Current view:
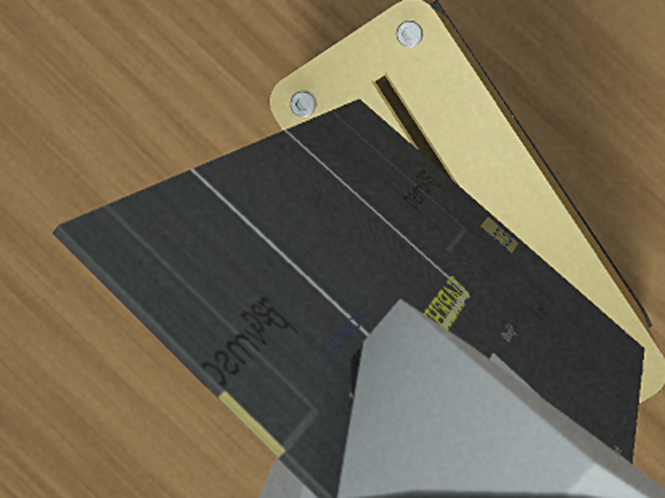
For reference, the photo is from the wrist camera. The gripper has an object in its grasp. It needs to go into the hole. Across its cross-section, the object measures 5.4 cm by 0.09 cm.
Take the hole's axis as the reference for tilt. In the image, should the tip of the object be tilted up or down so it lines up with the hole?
down

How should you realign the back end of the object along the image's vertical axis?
Tilt it up

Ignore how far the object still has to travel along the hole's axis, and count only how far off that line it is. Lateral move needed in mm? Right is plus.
-4.2 mm

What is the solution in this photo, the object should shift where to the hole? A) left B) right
A

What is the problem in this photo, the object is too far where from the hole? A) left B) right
B

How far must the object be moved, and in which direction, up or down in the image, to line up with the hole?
2.3 mm down

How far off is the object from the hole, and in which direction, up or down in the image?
2.3 mm up

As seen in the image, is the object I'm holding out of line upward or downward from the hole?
upward

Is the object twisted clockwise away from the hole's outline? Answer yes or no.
No

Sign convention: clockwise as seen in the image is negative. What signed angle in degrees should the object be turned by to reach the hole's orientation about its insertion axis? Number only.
-17

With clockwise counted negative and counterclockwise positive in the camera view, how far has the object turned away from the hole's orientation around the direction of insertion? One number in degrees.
+17°

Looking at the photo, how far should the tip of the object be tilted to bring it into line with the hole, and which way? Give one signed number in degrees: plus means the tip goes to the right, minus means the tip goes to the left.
-8°

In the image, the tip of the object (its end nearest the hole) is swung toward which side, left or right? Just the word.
right

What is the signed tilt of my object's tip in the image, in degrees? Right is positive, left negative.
8°
